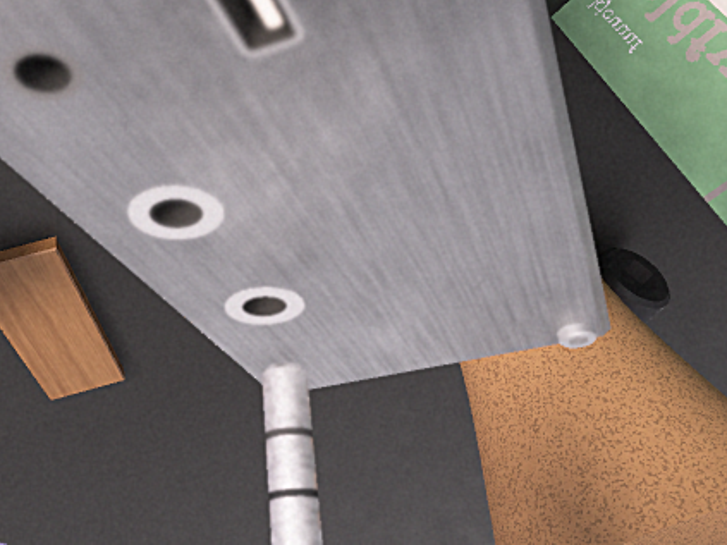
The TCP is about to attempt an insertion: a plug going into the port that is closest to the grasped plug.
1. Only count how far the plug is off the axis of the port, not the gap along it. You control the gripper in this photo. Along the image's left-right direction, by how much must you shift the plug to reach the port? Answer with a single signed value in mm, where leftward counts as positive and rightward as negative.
+2.4 mm
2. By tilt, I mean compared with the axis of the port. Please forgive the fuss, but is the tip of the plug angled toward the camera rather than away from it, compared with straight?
Yes
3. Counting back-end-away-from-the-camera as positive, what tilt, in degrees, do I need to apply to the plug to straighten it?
-5 degrees
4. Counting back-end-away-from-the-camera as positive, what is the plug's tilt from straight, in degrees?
5 degrees
